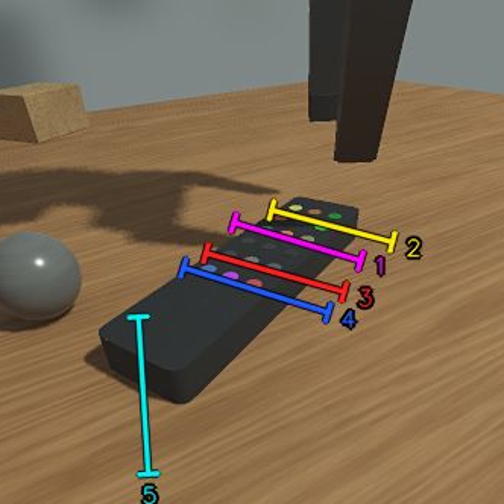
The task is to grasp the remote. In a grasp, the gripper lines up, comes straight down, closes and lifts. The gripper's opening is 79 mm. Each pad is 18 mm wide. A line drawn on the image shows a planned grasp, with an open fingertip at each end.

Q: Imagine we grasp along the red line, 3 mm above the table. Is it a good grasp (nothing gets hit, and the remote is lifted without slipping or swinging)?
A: Yes.
